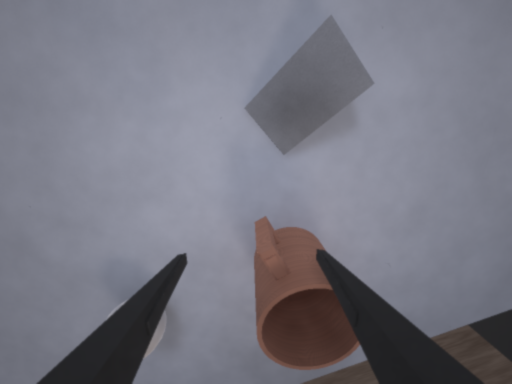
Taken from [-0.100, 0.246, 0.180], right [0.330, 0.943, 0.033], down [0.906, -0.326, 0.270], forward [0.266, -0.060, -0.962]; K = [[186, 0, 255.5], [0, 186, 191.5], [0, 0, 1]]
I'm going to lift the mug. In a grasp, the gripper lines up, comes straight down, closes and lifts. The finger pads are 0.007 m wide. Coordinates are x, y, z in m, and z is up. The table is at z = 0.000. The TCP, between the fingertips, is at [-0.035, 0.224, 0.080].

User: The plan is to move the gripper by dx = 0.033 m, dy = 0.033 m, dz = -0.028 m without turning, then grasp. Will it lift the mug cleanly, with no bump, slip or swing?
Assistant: Yes

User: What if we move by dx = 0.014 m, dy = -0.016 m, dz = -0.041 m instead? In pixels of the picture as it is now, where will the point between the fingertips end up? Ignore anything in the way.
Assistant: [240, 246]

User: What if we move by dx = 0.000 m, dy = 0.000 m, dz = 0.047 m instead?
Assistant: [253, 330]
